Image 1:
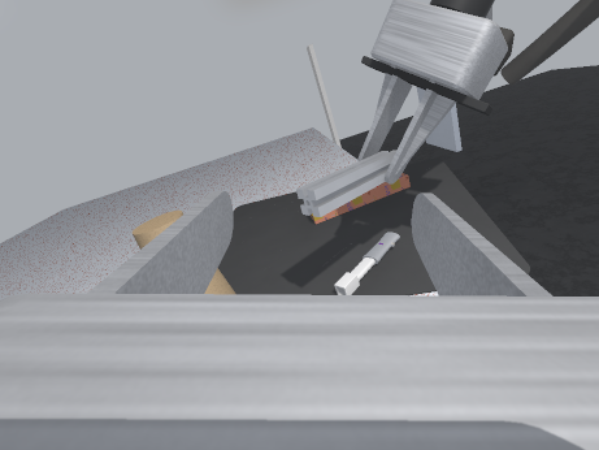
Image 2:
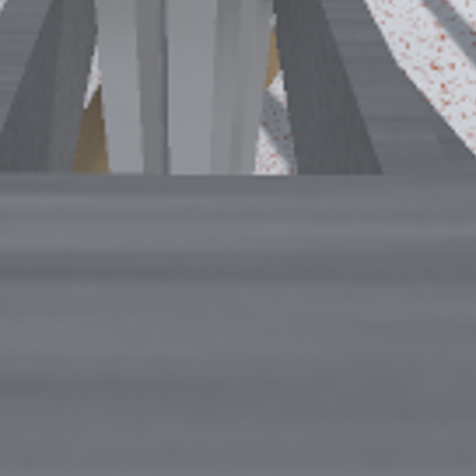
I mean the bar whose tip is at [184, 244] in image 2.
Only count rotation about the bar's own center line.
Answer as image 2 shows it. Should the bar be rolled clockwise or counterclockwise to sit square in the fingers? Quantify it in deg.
30 degrees counterclockwise
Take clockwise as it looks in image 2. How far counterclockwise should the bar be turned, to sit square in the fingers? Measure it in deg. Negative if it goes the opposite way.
30
